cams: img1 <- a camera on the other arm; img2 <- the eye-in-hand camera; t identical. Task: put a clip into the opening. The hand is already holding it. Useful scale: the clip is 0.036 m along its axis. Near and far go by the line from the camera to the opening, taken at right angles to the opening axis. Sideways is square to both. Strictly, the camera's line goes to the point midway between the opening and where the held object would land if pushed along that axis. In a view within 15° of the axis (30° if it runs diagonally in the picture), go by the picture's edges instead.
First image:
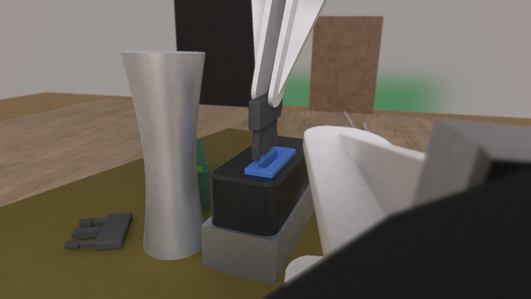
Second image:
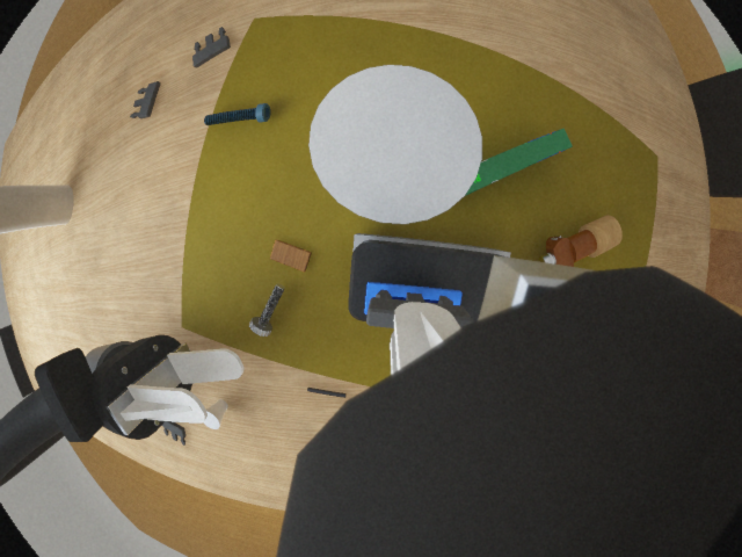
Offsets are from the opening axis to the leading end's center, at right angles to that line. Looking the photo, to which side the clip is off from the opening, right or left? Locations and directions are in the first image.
Left

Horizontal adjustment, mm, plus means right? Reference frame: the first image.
5 mm

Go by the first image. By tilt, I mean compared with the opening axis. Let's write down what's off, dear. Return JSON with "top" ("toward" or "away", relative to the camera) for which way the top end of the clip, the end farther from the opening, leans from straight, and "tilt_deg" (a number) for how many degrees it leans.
{"top": "toward", "tilt_deg": 2}
